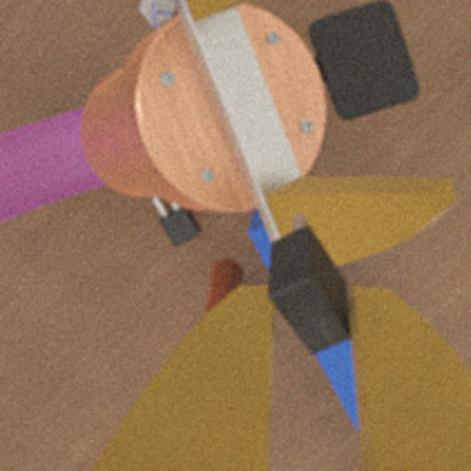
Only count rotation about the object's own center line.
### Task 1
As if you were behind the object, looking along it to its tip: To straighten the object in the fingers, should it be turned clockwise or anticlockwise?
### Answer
Clockwise
